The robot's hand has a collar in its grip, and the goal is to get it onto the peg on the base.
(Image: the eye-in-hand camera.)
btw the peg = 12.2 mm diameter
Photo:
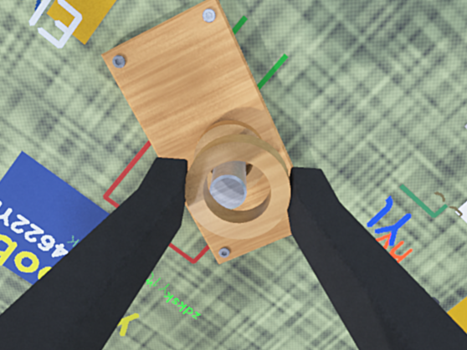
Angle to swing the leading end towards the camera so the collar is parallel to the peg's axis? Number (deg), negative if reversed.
-2
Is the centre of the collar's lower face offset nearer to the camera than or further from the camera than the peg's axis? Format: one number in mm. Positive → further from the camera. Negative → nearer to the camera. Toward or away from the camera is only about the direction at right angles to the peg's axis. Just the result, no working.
-7.5
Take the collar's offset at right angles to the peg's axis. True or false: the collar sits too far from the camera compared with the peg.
False
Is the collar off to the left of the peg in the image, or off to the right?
It's off to the right.
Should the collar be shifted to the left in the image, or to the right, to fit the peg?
It should be shifted to the left.
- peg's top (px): [227, 193]
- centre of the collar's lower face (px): [239, 181]
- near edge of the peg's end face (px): [228, 178]
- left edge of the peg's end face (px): [211, 192]
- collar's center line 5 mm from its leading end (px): [237, 188]
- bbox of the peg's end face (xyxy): [211, 178, 244, 208]
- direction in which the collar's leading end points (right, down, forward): [0.08, -0.37, 0.93]
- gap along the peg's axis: 9.0 mm
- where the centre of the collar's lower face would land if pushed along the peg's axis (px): [239, 171]
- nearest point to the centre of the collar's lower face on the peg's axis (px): [227, 204]
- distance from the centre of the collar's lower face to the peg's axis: 8.2 mm
